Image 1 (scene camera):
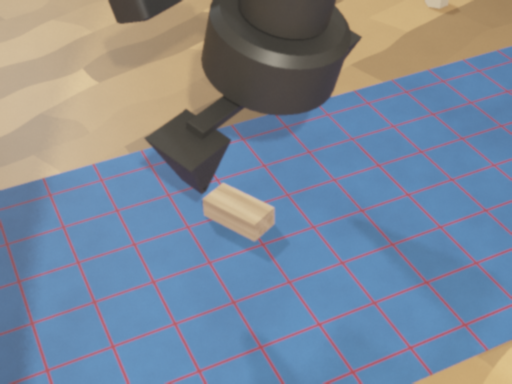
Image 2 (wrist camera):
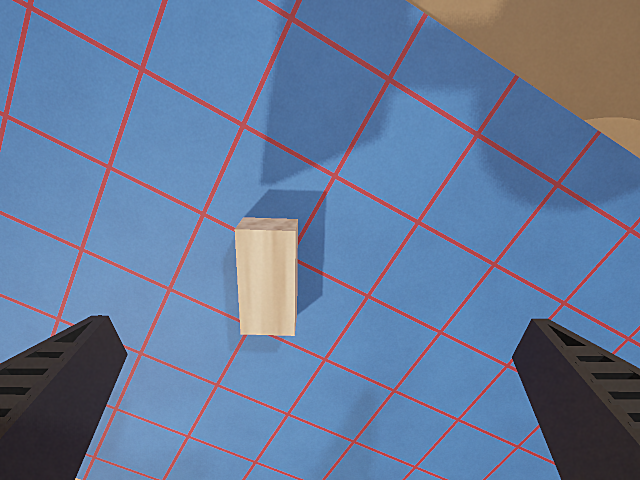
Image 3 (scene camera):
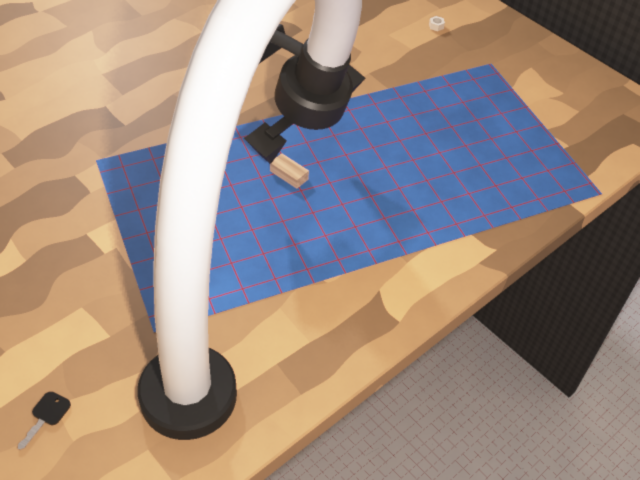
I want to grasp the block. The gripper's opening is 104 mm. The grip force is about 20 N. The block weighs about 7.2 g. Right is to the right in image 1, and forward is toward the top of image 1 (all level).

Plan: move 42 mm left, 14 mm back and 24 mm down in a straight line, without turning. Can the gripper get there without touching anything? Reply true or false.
true
